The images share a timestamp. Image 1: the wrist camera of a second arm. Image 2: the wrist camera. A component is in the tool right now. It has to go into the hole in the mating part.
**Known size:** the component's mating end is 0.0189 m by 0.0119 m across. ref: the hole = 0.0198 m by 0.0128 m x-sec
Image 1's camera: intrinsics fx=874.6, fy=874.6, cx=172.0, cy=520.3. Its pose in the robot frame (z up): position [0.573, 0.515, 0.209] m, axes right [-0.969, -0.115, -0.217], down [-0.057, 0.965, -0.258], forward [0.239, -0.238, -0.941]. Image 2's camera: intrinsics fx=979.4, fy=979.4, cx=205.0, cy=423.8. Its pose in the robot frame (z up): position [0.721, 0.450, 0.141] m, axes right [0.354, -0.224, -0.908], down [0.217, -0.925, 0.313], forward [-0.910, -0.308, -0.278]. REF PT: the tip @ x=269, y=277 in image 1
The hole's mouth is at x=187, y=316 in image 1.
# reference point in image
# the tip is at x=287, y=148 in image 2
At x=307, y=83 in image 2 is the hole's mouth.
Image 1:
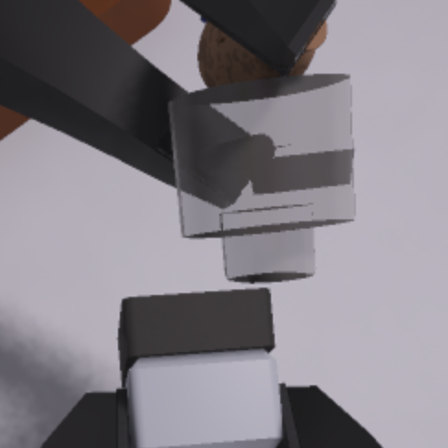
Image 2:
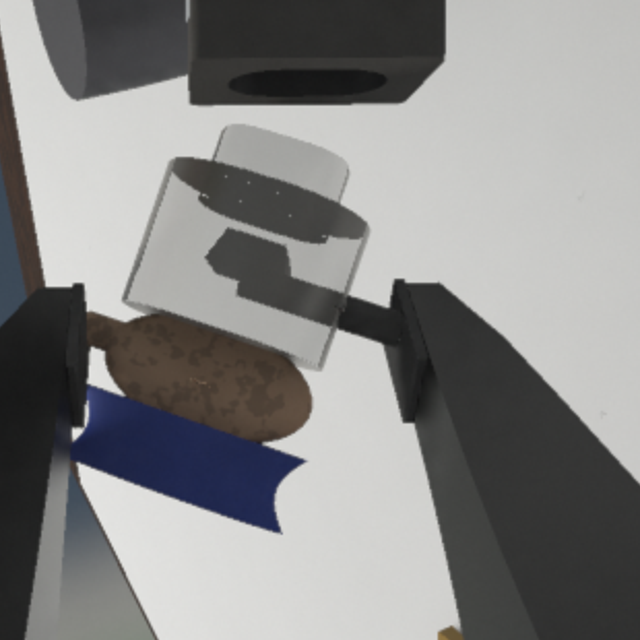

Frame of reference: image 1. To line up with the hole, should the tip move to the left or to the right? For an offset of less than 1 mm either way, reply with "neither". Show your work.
Tip at x=269, y=277, hole at x=187, y=316
Gap along the axis ≈ 5.2 mm
Pushed straight in, it lands at x=272, y=309
Its miss has a component of 85.5 px to the right
Scale that way ≈ 6.18 px/mm
Offset = 85.5 / 6.18 = 13.8 mm
Answer: Left

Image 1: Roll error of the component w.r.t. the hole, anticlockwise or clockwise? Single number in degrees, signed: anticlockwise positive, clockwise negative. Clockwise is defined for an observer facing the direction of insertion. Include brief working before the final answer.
Across its tip, its midline runs from x=237, y=282 to x=301, y=272
Matched to the hole, that would run from x=235, y=281 to x=303, y=273
So it's rolled about 11° anticlockwise
Answer: 11

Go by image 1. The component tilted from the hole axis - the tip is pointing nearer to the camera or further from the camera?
Further

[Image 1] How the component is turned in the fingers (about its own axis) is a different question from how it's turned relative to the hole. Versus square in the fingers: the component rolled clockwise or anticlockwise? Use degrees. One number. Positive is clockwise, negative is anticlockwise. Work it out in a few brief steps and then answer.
Across its tip, its midline runs from x=237, y=282 to x=301, y=272
Square in the fingers, that would run from x=235, y=281 to x=303, y=273
So it's rolled about 10° anticlockwise
Answer: -10

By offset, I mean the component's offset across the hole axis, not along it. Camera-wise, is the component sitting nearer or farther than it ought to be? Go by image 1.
farther

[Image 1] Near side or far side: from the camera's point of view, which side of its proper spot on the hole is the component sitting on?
Far side

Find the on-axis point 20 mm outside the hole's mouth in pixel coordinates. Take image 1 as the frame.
x=176, y=193

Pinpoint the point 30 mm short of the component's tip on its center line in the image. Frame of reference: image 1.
x=255, y=72

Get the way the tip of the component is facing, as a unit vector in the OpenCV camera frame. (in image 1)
[0.11, 0.93, 0.34]

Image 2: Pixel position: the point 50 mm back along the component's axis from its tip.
x=169, y=489

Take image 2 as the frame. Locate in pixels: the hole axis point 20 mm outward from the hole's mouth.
x=308, y=247

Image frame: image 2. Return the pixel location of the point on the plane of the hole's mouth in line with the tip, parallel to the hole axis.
x=286, y=110

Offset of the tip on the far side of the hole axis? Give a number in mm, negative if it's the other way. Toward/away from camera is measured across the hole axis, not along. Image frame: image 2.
13.6

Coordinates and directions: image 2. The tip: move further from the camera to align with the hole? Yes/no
No

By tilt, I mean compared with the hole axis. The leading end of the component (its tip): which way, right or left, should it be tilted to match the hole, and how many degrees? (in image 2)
Left, 19°

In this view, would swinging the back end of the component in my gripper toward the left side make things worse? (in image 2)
Yes
